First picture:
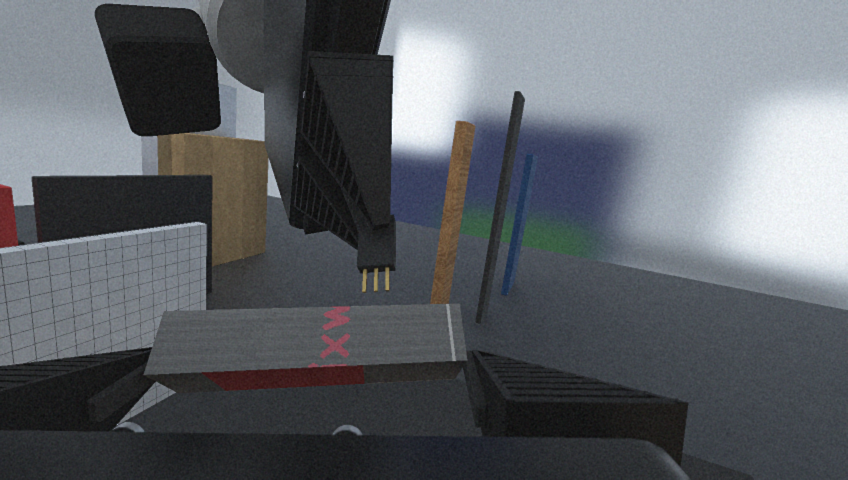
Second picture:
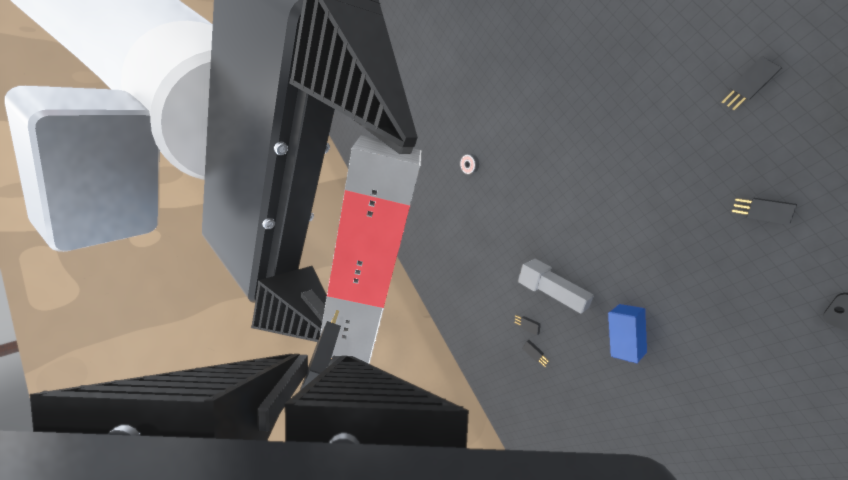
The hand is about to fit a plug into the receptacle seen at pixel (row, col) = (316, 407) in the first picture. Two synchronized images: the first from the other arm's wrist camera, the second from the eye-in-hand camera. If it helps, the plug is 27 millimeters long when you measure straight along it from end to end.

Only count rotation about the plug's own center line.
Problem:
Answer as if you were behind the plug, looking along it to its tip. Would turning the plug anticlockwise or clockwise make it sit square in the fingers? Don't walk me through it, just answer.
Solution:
Anticlockwise
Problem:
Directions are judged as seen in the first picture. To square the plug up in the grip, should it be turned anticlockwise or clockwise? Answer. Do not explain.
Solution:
Clockwise
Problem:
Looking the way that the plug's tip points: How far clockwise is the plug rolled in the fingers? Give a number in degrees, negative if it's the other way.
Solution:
+23
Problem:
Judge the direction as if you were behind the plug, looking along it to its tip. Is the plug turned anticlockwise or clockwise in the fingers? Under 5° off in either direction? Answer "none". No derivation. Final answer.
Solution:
Clockwise
